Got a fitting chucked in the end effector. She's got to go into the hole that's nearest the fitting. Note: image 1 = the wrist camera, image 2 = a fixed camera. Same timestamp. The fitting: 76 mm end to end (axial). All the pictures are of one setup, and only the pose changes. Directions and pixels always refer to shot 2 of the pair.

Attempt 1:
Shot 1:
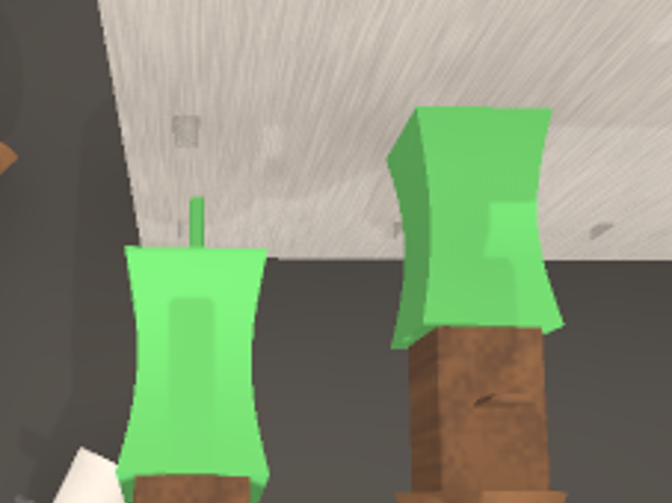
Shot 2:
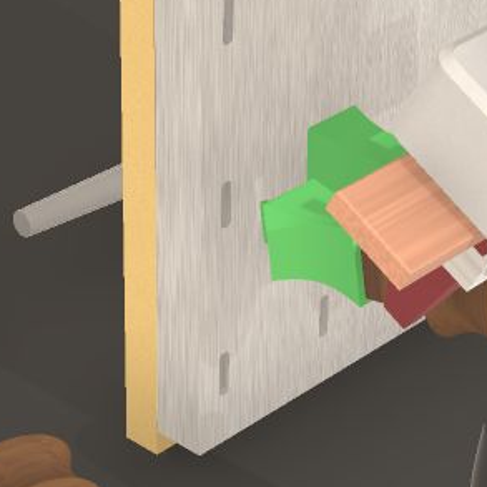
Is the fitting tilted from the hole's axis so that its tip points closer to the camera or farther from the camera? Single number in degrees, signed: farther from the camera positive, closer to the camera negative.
7
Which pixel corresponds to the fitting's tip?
[264, 221]
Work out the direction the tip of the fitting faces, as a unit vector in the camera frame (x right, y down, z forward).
[-0.72, -0.22, 0.66]

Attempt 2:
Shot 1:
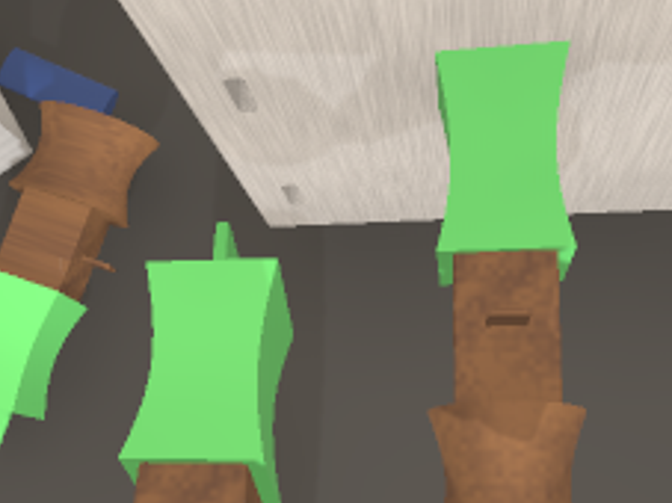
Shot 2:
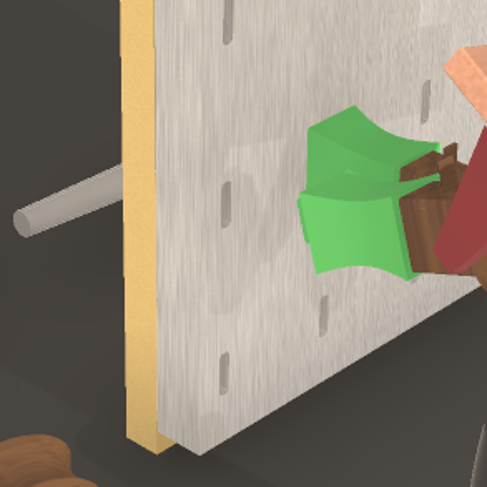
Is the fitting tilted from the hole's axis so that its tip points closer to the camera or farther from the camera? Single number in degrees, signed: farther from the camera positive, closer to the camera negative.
12
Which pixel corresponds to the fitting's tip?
[303, 220]
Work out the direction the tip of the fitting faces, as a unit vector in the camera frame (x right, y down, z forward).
[-0.72, -0.05, 0.69]

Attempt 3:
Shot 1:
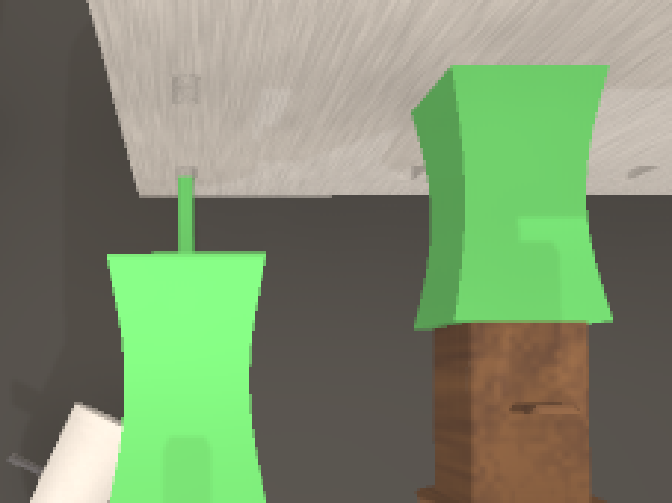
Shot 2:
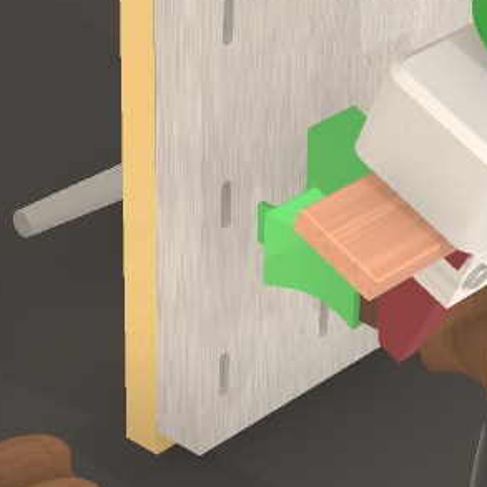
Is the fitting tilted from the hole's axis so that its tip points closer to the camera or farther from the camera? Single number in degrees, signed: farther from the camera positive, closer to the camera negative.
0
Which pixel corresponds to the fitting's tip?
[260, 221]
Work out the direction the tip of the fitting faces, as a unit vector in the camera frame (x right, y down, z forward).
[-0.74, -0.37, 0.56]

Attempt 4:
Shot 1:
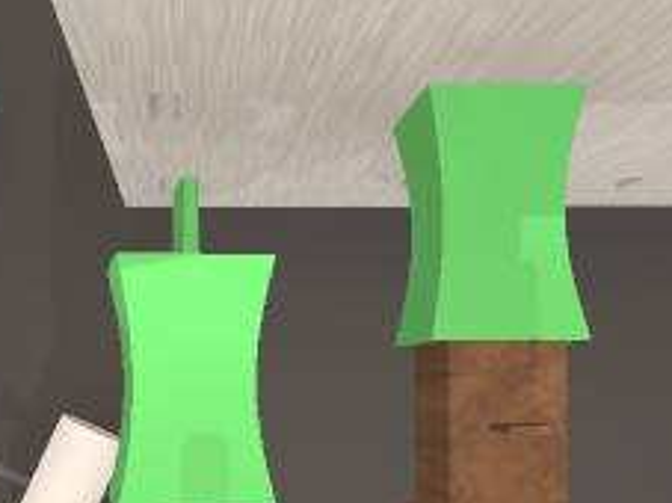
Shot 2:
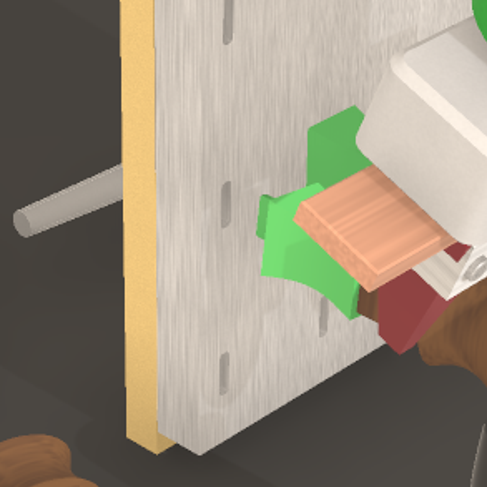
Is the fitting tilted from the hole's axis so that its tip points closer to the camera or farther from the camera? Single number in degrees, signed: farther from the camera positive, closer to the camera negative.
0
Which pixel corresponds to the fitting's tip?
[260, 214]
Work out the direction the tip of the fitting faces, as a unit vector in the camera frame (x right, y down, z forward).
[-0.74, -0.37, 0.56]
